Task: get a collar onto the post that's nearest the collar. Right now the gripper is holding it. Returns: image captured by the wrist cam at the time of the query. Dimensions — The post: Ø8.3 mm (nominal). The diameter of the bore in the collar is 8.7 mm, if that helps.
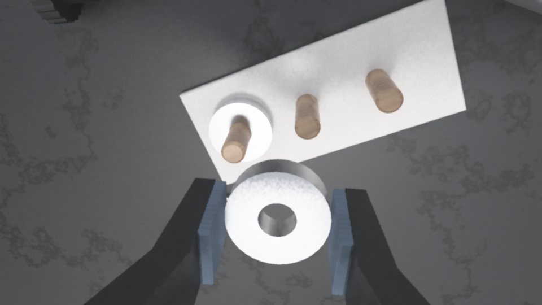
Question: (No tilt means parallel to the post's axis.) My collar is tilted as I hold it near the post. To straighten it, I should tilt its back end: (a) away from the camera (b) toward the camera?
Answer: a
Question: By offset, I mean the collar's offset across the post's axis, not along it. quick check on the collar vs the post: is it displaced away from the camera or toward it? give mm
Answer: away from the camera, 4.2 mm
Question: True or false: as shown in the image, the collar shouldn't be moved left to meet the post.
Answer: True
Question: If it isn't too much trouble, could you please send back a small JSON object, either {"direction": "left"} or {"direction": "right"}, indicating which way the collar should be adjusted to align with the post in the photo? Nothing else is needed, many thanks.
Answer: {"direction": "right"}
